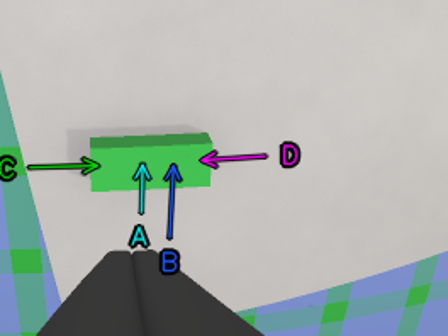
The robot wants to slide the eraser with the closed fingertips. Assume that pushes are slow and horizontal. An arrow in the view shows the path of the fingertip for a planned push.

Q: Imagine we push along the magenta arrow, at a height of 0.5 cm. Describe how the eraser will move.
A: It slides along with almost no turn.
